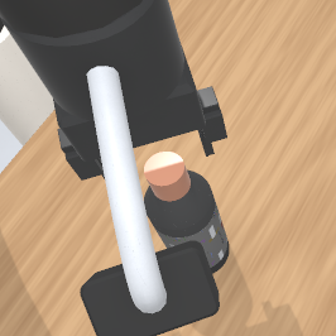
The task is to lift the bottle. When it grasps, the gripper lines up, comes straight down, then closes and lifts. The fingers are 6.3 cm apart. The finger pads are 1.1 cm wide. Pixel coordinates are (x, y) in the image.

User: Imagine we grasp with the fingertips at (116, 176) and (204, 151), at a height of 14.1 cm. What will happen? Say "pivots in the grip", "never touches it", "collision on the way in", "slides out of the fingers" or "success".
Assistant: success
